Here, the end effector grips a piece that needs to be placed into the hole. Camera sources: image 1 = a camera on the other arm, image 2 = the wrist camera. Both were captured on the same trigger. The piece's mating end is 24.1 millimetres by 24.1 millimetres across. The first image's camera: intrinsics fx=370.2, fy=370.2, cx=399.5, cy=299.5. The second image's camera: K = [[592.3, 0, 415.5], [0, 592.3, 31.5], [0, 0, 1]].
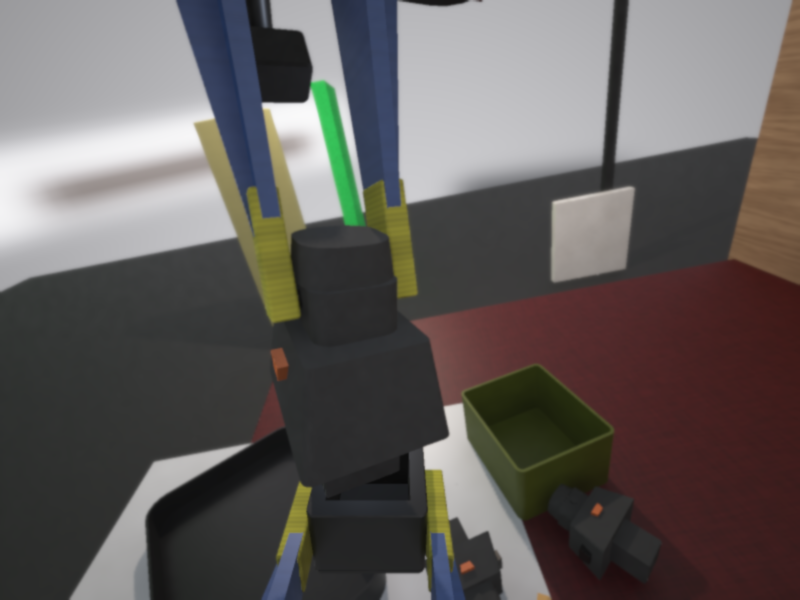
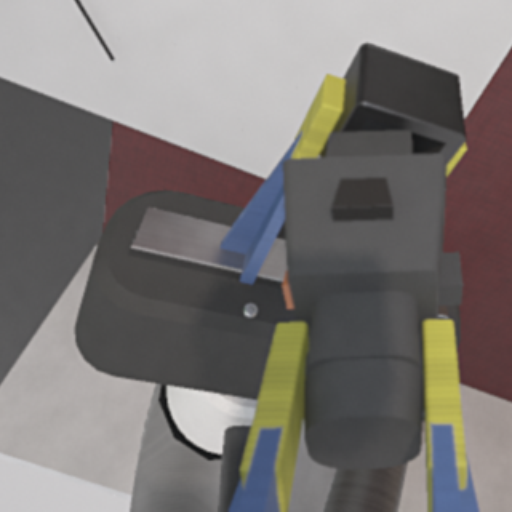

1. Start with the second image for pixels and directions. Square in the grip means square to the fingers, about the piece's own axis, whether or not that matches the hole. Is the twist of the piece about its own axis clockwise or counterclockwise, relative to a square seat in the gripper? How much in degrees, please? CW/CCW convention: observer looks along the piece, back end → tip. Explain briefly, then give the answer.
Across its tip, its midline runs from [334, 159] to [409, 156]
Square in the fingers, that would run from [334, 159] to [409, 156]
So it's rolled about 0°
Answer: 0 deg

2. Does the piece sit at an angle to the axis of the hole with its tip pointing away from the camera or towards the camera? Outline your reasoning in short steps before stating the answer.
If it were straight, the piece would be seen about 50° from end-on
It's seen about 48° from end-on
Its back end leans 50 - 48 = 2° towards the camera, so its tip points away from the camera
Answer: away

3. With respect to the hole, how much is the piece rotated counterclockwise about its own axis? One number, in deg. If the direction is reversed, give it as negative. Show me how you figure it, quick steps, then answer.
Across its tip, its midline runs from [334, 159] to [409, 156]
Matched to the hole, that would run from [336, 147] to [405, 167]
So it's rolled about 26° counterclockwise
Answer: 26

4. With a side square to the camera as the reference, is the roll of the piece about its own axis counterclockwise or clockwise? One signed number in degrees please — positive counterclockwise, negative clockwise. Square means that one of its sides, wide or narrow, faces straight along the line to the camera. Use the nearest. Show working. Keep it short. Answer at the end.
Across its tip, its midline runs from [334, 159] to [409, 156]
Square to the camera, that would run from [334, 157] to [409, 158]
So it's rolled about 4° counterclockwise
Answer: 4

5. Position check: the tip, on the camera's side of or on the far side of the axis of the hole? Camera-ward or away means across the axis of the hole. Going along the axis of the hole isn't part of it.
camera's side

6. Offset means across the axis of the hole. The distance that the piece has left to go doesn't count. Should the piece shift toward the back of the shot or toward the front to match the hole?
Toward the back

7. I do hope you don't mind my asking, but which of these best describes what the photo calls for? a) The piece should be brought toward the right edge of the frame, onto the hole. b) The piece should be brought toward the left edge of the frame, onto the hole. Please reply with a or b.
a

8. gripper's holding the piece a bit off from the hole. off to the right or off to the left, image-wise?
to the left

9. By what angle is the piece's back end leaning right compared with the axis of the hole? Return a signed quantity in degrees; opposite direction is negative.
1
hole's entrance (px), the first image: [370, 465]
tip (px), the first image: [352, 458]
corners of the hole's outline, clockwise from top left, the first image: [338, 436], [408, 436], [410, 500], [325, 500]
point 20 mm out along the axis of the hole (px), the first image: [368, 420]
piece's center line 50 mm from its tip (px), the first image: [344, 326]
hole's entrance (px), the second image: [390, 157]
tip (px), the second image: [371, 157]
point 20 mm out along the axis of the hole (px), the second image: [389, 211]
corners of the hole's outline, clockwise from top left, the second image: [367, 118], [446, 143], [410, 192], [335, 170]
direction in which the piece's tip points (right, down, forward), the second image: [-0.04, -0.58, 0.81]
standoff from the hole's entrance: 2.8 mm
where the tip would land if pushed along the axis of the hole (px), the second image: [372, 150]
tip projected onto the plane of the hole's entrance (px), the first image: [352, 464]
